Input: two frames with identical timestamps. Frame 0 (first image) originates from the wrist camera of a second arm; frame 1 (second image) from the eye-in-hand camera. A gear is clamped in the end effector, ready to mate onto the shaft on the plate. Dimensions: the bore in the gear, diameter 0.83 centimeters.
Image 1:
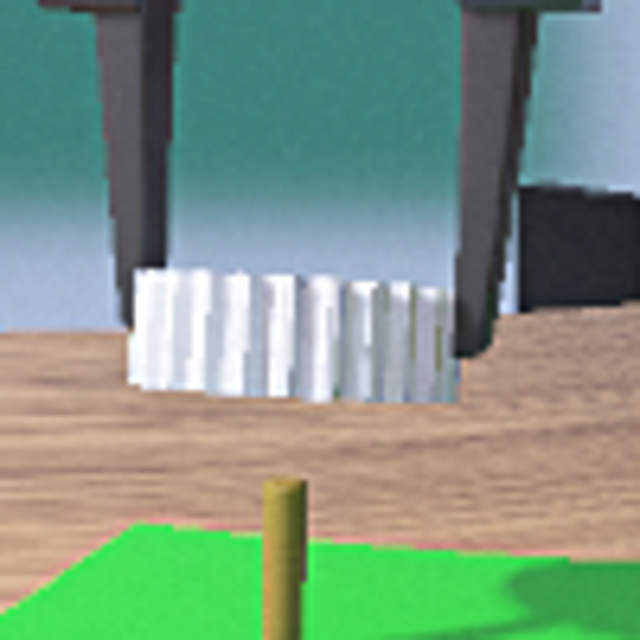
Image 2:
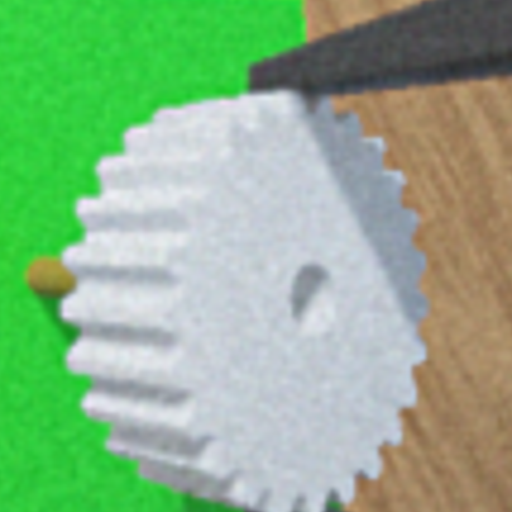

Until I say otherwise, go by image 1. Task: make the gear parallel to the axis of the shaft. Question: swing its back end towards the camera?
Yes
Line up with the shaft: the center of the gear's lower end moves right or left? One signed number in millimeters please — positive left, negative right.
+1
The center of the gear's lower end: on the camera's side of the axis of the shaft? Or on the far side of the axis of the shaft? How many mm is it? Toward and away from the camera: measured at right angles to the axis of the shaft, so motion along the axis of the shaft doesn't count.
Far side, 2 mm
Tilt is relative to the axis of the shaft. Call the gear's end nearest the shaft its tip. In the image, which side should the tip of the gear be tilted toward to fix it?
Right
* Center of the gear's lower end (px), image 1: (293, 394)
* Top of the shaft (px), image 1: (285, 480)
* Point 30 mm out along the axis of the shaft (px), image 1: (287, 276)
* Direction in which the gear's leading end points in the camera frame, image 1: [-0.07, 0.97, -0.24]
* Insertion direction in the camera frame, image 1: [0.00, 1.00, -0.06]
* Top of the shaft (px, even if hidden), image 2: (138, 287)
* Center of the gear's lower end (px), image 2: (209, 293)
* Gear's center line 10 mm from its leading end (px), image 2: (273, 296)
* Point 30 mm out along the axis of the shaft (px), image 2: (286, 303)
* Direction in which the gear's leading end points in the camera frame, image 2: [-0.64, 0.09, 0.76]
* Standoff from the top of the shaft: 12 mm
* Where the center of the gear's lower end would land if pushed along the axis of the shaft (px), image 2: (154, 287)
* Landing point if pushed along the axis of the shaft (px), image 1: (292, 476)
